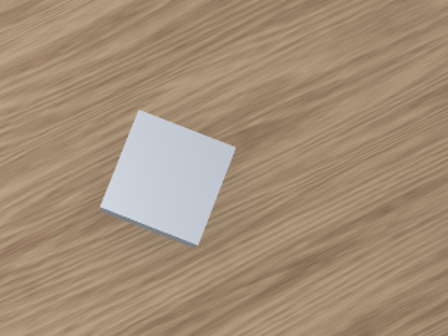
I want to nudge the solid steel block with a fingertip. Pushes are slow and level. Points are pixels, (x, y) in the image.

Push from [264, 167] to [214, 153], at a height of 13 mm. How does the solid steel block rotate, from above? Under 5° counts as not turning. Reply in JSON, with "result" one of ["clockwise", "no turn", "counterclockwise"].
{"result": "counterclockwise"}

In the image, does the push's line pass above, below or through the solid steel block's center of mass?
Above it

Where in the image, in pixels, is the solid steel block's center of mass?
[166, 180]

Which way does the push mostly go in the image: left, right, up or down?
left
